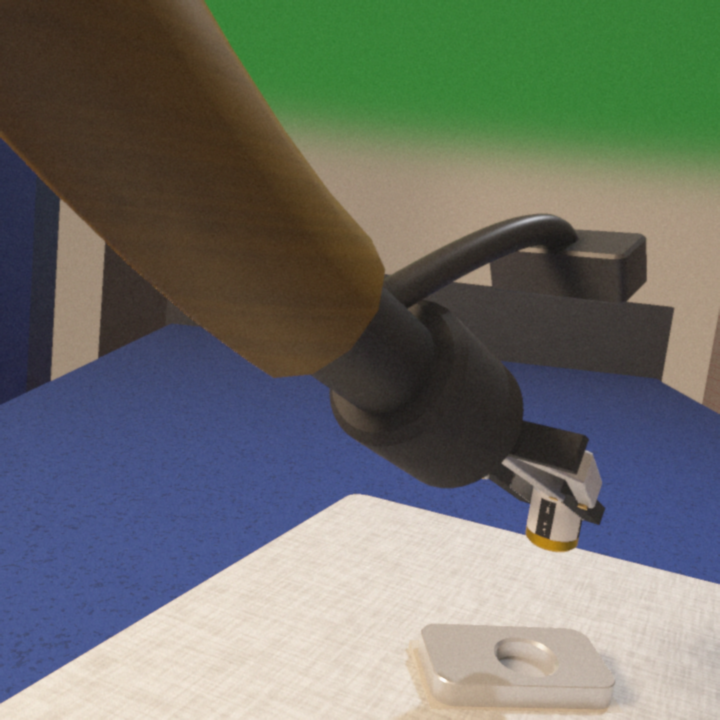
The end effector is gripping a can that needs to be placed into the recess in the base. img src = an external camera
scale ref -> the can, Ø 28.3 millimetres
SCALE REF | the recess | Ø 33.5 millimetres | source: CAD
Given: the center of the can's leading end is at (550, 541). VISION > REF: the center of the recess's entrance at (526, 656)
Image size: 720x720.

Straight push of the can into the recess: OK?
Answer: Yes. It's lined up and straight, so push it straight in.

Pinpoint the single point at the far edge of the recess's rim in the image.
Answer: (529, 641)

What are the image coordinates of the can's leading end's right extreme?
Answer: (573, 547)

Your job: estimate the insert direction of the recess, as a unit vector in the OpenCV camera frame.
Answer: [-0.12, 0.96, 0.25]

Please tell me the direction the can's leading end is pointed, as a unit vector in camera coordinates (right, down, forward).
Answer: [-0.12, 0.96, 0.24]

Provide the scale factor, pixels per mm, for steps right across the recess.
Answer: 1.8

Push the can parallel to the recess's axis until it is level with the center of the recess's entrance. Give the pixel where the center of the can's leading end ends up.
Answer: (527, 656)

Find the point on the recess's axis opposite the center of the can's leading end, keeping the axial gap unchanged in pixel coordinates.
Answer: (548, 541)
